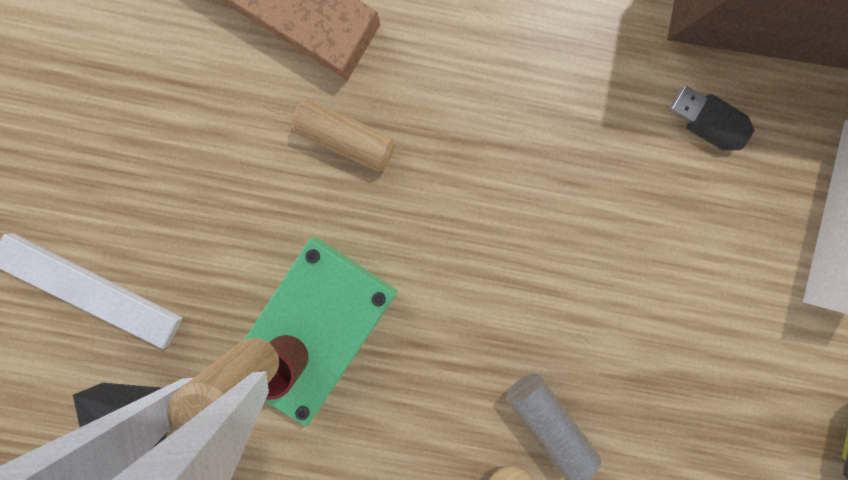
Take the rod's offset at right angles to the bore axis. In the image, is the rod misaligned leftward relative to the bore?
No

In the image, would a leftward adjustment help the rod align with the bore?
Yes

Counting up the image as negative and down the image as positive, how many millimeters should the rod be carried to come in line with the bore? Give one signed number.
+15 mm

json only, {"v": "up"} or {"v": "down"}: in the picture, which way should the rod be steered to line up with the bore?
{"v": "down"}
